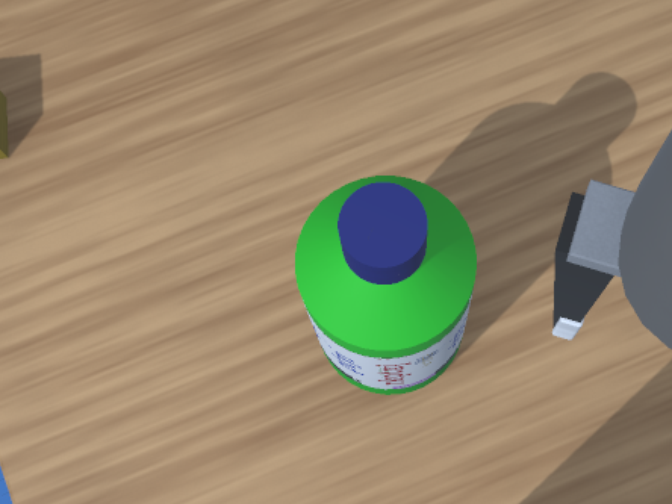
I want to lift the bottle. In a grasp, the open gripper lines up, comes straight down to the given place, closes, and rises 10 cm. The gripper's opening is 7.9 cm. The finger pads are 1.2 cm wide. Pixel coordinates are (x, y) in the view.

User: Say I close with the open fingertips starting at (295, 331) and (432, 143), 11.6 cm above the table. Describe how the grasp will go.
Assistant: It's held firmly, and lifts cleanly.
